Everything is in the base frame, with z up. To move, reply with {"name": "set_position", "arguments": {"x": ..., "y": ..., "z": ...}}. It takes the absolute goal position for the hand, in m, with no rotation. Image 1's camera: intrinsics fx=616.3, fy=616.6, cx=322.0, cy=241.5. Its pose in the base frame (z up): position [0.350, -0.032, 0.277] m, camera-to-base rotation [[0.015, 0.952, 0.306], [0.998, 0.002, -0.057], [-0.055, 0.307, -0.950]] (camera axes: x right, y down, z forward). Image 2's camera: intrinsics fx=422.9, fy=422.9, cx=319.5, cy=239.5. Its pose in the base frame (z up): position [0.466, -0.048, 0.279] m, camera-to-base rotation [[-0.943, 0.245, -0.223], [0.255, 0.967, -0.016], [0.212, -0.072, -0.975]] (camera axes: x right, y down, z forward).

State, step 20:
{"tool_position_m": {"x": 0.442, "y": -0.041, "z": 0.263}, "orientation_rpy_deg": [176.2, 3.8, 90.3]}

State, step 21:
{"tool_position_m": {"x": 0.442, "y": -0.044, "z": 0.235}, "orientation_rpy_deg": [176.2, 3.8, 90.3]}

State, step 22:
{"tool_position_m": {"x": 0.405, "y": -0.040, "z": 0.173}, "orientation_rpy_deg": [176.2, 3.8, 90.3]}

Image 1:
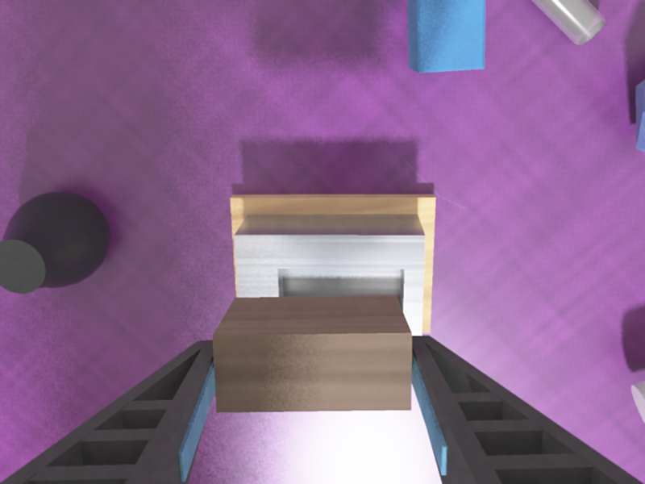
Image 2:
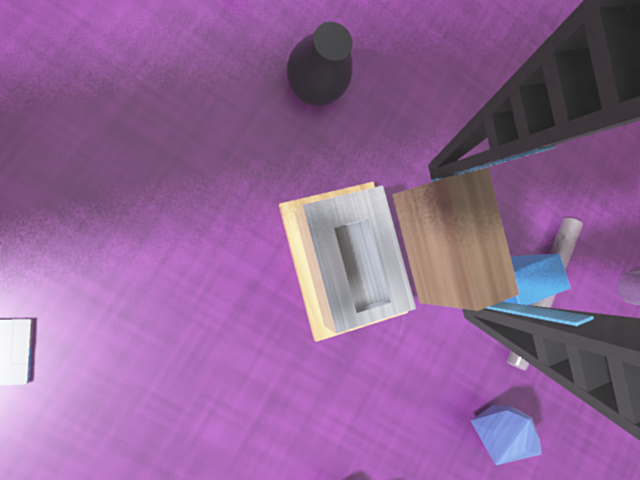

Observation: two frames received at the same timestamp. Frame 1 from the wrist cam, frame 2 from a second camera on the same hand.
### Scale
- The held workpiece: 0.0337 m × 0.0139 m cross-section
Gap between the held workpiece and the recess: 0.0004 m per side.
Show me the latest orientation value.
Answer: [176.2, 3.8, 90.3]
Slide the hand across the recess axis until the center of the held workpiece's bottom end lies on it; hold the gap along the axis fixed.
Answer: {"name": "set_position", "arguments": {"x": 0.414, "y": -0.036, "z": 0.173}}
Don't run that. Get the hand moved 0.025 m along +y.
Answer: {"name": "set_position", "arguments": {"x": 0.405, "y": -0.015, "z": 0.173}}
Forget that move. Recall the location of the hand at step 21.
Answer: {"x": 0.442, "y": -0.044, "z": 0.235}
